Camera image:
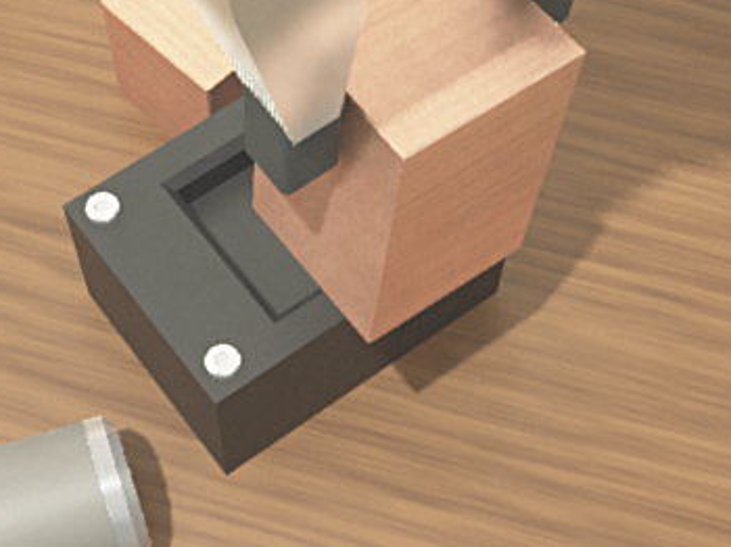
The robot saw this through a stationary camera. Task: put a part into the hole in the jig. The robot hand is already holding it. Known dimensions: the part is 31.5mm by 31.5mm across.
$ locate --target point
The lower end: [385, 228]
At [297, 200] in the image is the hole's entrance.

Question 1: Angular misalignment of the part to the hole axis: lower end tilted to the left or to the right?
Left
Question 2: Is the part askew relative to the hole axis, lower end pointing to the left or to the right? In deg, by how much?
3.3 degrees left
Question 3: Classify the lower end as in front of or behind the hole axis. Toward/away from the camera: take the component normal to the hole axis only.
In front
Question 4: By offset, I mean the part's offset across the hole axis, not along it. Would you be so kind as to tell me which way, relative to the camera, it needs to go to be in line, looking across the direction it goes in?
Away from the camera
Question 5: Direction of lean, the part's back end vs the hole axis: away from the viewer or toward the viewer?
Away
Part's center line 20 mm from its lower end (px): [398, 156]
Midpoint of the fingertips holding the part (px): [409, 80]
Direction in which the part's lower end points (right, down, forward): [-0.03, 0.48, 0.88]
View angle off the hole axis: 31.6 degrees
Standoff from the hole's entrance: 0.0210 m
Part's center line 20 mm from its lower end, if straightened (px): [391, 162]
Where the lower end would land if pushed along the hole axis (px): [380, 288]
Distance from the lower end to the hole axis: 0.0237 m
